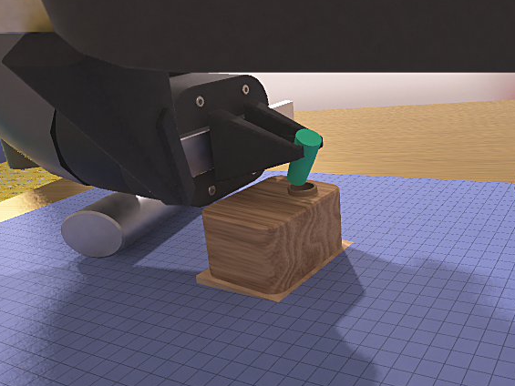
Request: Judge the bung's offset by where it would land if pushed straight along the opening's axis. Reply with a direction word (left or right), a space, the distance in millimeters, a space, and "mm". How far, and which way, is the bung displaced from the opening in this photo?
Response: left 2.7 mm
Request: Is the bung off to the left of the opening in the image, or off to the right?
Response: It's off to the left.
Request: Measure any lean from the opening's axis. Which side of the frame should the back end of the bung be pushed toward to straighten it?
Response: Left
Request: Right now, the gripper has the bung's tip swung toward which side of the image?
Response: Left
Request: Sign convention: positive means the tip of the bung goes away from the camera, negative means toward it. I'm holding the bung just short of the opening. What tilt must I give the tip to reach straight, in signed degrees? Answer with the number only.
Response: -24
